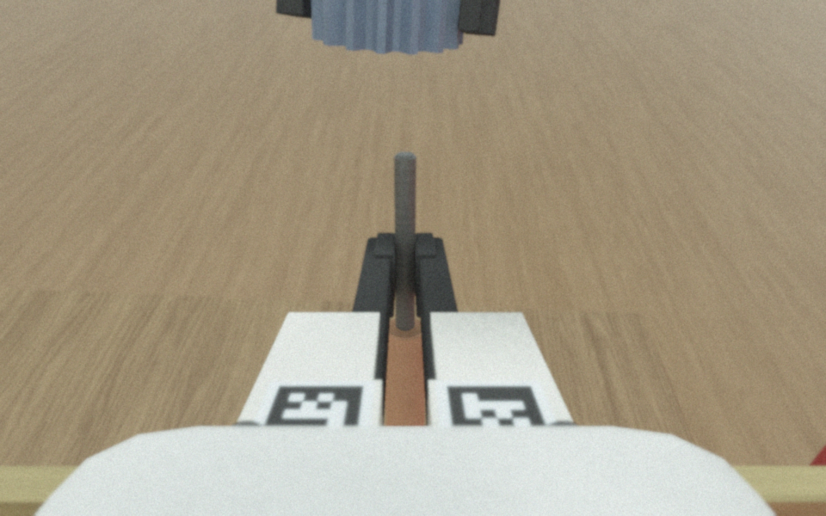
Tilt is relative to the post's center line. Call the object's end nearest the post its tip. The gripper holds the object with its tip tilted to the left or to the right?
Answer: The tip is tilted to the left.

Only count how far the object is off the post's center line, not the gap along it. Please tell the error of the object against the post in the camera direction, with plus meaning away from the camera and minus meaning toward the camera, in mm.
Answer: +10.0 mm

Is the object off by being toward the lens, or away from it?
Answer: Away from the lens, 10.0 mm.

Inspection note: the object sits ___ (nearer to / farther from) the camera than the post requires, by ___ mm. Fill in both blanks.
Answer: Farther from, 10.0 mm

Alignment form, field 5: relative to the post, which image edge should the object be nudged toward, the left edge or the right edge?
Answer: Right edge

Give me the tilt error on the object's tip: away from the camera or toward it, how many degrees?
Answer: Away from the camera, 4°

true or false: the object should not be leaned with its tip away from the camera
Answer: true

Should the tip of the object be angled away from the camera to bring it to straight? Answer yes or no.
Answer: no
